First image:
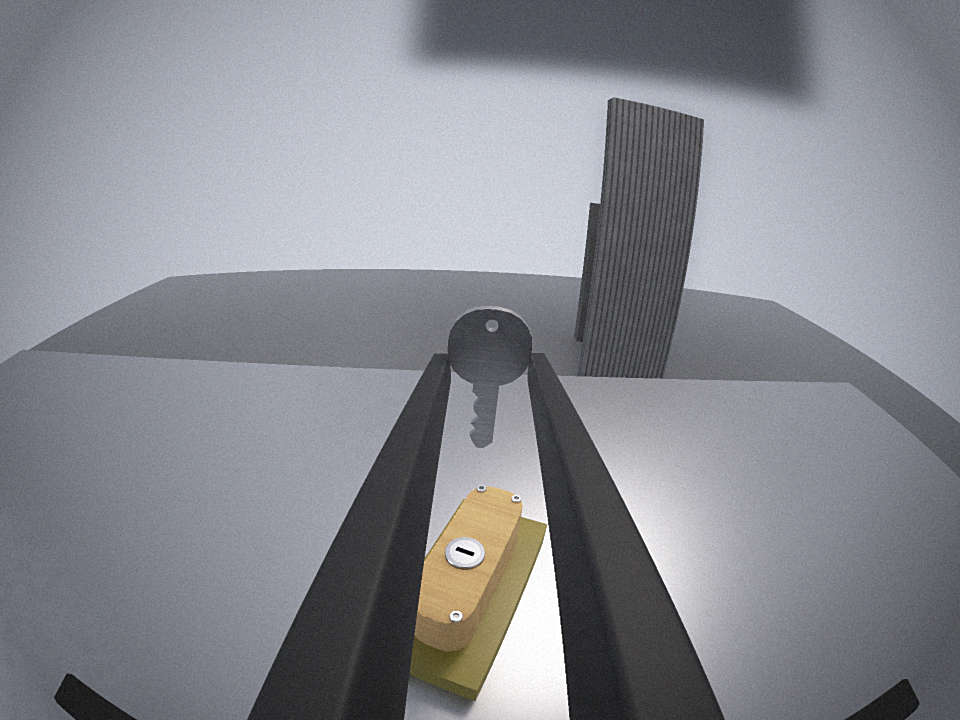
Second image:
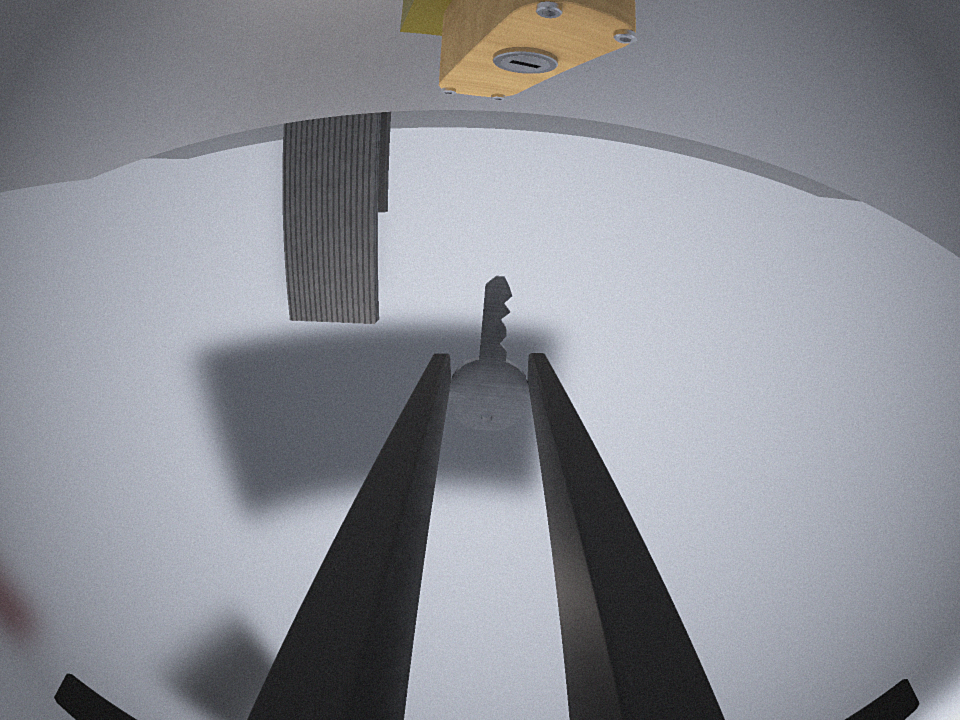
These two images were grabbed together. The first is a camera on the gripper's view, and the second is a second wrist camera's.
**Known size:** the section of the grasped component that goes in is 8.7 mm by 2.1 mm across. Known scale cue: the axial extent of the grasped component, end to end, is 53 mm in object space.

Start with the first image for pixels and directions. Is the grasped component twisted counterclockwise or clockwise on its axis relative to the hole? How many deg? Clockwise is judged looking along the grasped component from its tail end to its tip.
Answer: counterclockwise, 21°

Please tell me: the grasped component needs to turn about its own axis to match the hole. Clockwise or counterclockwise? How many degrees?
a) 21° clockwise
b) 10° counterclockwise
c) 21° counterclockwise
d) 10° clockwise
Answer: a

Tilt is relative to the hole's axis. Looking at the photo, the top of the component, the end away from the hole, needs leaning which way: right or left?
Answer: left

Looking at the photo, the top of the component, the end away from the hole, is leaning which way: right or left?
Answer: right

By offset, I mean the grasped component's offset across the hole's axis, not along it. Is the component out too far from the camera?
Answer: No
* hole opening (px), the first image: x=465, y=551
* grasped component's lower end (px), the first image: x=479, y=446
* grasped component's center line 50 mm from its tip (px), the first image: x=492, y=318
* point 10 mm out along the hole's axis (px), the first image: x=465, y=539
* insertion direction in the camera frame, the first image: [-0.05, 0.90, 0.42]
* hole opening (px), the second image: x=525, y=64
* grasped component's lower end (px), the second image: x=500, y=276
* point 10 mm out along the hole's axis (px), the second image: x=523, y=93
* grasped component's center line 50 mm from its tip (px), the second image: x=486, y=419
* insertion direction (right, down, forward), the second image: [0.05, -0.92, -0.39]
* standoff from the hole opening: 67.3 mm
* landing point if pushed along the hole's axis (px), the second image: x=512, y=61
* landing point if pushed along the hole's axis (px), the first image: x=473, y=554

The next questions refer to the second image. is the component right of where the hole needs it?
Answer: no
